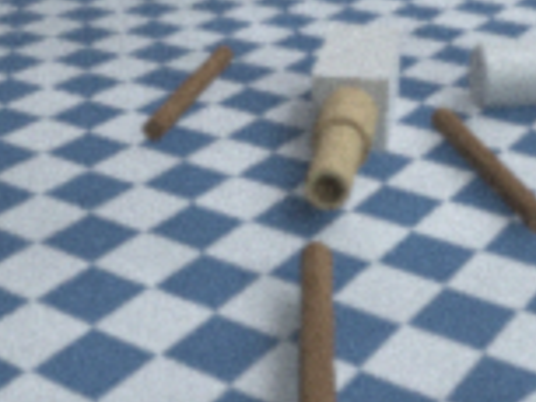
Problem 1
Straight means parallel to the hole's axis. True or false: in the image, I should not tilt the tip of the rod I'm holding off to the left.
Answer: True

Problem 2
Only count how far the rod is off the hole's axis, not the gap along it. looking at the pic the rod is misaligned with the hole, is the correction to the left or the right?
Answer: to the left

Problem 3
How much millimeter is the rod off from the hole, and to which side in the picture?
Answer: 1.5 mm to the right

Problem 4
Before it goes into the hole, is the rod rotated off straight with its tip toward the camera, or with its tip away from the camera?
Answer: It's rotated with its tip away from the camera.
